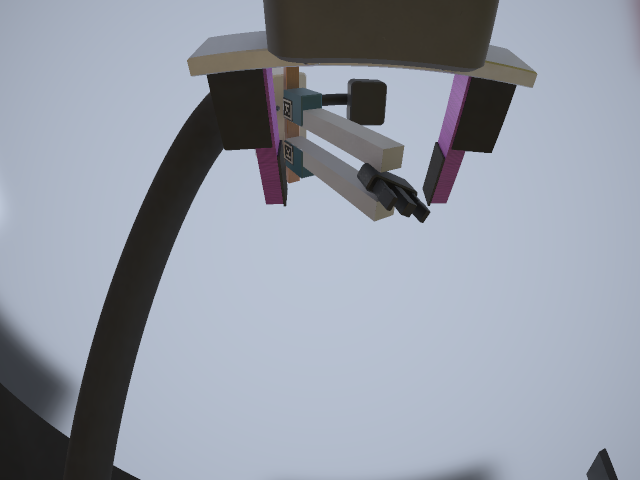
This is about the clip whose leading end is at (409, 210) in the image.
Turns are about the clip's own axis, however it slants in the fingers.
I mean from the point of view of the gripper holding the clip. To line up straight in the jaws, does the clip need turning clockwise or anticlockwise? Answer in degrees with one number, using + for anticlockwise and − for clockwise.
-25
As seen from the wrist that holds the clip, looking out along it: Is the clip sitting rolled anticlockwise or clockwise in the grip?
Anticlockwise
